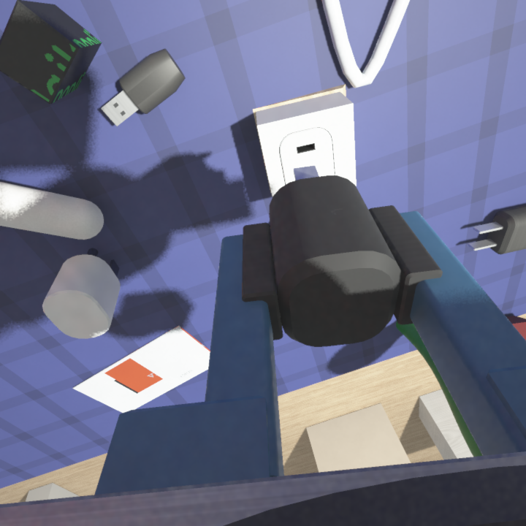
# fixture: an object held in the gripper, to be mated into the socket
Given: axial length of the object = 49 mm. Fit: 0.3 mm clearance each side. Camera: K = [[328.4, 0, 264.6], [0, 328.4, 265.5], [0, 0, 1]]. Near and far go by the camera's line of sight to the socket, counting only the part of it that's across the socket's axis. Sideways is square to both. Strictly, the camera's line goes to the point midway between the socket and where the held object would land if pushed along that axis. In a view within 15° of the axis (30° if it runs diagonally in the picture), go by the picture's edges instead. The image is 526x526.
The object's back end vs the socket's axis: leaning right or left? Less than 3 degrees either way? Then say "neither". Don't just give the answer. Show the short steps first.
Tip at x=305, y=188
30 mm back along its center line: x=322, y=249
If it were straight, that would be at x=323, y=244
The difference has a component of 2.4 px left
At about 4.37 px/mm, that's 2.4 / 4.37 = 0.5 mm
Its back end leans asin(0.5 / 30) = 1° that way, so its tip points right
Final answer: neither

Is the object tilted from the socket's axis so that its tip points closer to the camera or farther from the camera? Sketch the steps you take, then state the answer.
Tip at x=305, y=188
30 mm back along its center line: x=322, y=249
If it were straight, that would be at x=323, y=244
The difference has a component of 5.0 px farther from the camera
At about 3.43 px/mm, that's 5.0 / 3.43 = 1.5 mm
Its back end leans asin(1.5 / 30) = 3° that way, so its tip points closer to the camera
Final answer: closer

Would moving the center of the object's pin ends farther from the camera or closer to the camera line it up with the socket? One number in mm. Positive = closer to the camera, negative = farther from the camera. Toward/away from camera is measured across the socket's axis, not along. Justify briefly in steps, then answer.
Tip at x=305, y=188, socket at x=307, y=163
Gap along the axis ≈ 43.8 mm
Pushed straight in, it lands at x=290, y=141
Its miss has a component of 26.8 px closer to the camera
Scale that way ≈ 2.33 px/mm
Offset = 26.8 / 2.33 = 11.5 mm
Final answer: -11.5

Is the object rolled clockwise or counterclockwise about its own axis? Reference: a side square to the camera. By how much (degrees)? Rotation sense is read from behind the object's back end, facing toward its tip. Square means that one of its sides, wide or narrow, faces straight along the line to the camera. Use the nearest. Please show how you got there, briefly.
Across its tip, its midline runs from x=294, y=189 to x=315, y=186
Square to the camera, that would run from x=295, y=191 to x=315, y=185
So it's rolled about 11° clockwise
Final answer: 11 degrees clockwise

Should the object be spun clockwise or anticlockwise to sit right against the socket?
anticlockwise
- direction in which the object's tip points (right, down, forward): [-0.05, -0.66, 0.75]
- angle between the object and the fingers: 3 degrees
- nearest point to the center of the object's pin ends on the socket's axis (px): x=327, y=214
